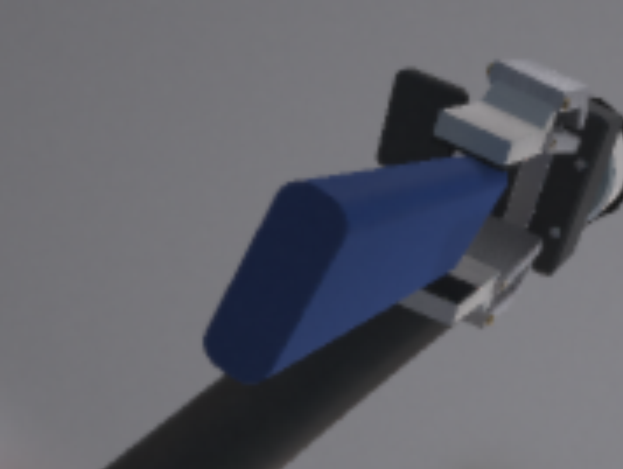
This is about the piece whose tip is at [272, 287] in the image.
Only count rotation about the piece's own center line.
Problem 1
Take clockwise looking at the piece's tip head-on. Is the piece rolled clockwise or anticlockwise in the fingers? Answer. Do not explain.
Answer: Clockwise
